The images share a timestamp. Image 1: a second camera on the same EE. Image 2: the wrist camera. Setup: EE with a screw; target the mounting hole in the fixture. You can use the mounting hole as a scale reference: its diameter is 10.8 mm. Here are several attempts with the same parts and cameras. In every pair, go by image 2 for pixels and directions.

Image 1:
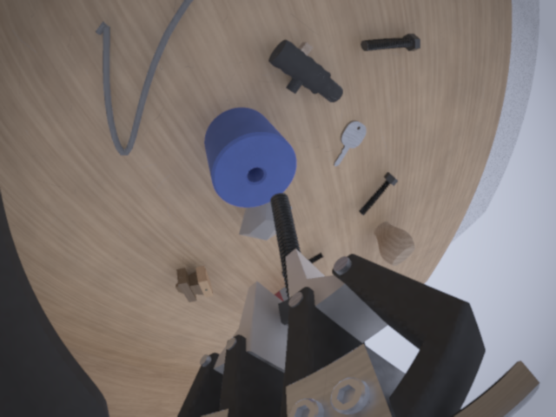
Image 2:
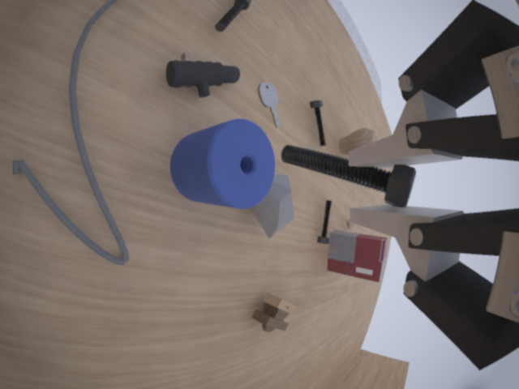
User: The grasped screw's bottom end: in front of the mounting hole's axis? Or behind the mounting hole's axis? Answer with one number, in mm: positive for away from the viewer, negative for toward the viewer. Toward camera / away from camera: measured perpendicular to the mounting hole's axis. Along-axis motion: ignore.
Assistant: 3
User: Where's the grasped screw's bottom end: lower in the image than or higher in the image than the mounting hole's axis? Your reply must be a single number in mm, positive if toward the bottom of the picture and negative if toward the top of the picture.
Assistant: -5
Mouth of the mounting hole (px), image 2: (248, 164)

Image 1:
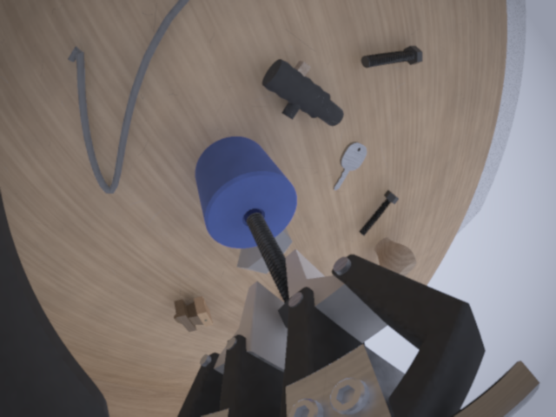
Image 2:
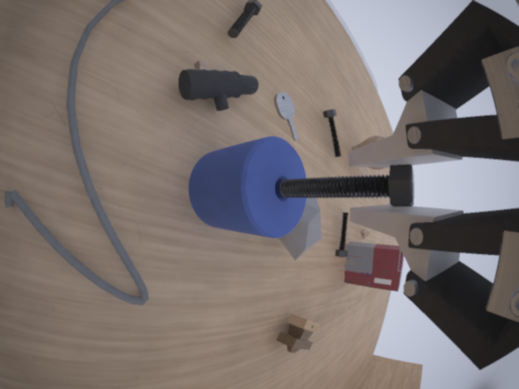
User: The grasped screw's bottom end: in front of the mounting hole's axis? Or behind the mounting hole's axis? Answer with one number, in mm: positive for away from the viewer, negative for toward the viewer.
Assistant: 0
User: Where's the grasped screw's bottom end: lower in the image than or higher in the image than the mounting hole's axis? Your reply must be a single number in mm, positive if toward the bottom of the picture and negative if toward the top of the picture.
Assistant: 0
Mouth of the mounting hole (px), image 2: (282, 188)

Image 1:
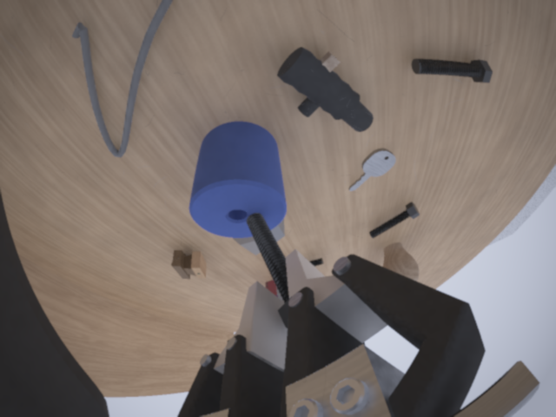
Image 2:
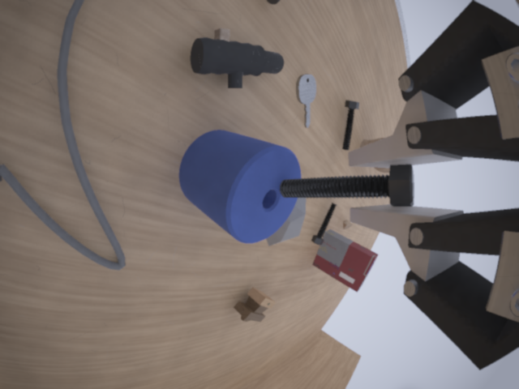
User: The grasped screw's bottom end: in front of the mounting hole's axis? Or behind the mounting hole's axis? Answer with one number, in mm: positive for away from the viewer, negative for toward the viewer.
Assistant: 4
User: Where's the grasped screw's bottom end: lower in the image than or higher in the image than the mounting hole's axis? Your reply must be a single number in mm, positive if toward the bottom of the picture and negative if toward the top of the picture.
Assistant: -9
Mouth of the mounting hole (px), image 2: (271, 200)

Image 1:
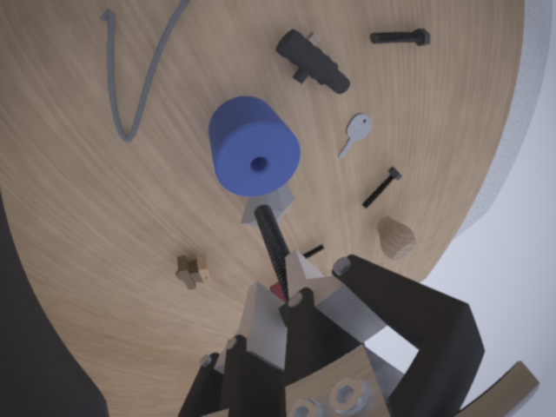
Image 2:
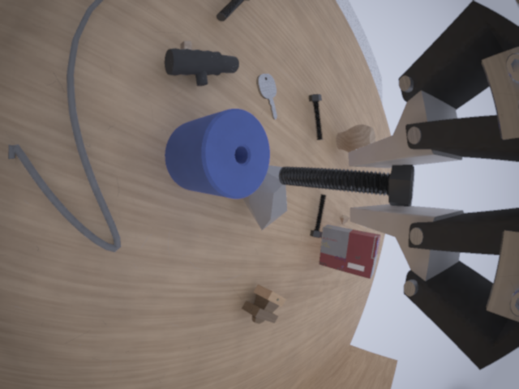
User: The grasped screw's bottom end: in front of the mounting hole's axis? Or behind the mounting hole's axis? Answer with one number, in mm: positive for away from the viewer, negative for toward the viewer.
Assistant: 4
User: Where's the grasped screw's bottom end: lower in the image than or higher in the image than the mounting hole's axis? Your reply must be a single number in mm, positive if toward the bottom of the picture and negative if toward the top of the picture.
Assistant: 11
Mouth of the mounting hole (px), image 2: (242, 155)
